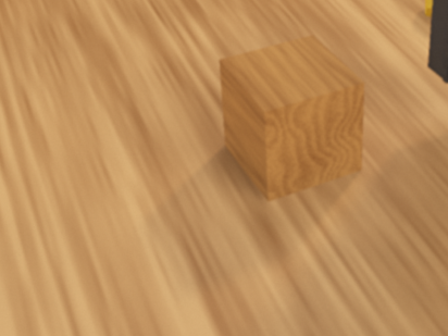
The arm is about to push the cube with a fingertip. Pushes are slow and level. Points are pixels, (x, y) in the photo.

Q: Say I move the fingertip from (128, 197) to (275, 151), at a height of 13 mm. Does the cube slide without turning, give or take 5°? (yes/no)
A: no
